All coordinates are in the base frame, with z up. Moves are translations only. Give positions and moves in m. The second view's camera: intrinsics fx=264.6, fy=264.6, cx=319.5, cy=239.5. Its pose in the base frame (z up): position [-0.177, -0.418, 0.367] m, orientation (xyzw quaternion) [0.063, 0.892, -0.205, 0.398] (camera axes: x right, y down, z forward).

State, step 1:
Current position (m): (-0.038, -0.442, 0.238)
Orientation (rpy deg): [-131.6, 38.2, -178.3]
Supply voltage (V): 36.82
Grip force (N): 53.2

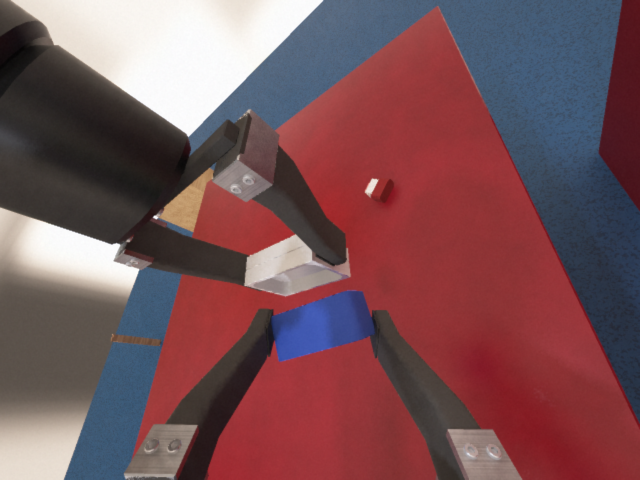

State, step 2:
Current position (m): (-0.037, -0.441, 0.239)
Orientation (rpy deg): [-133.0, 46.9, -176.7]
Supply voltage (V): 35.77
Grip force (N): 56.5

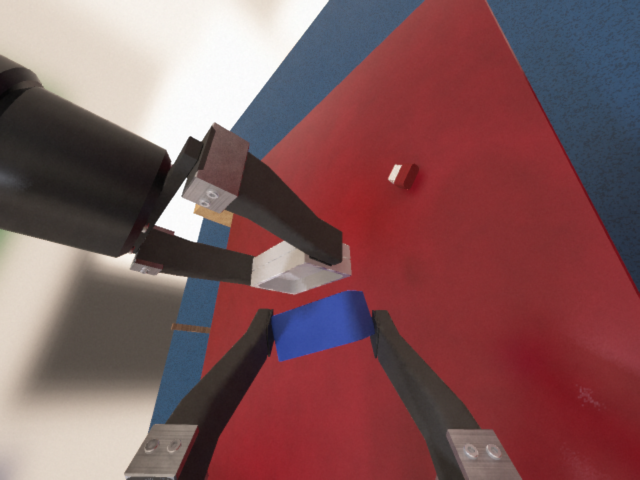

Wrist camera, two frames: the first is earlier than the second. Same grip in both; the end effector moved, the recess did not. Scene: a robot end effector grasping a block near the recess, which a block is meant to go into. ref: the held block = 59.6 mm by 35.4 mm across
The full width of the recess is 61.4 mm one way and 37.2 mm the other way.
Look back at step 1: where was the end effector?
(-0.038, -0.442, 0.238)
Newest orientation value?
[-133.0, 46.9, -176.7]
